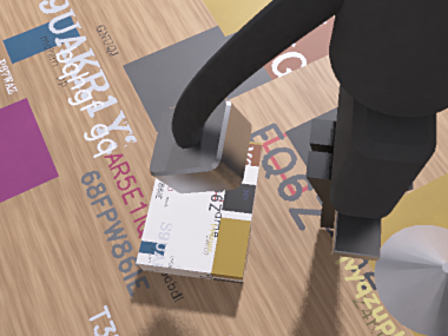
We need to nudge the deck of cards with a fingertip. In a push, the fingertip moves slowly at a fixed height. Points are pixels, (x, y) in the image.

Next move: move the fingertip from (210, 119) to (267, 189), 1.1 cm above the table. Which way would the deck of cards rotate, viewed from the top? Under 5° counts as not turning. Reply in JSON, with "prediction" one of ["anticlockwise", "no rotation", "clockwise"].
{"prediction": "clockwise"}
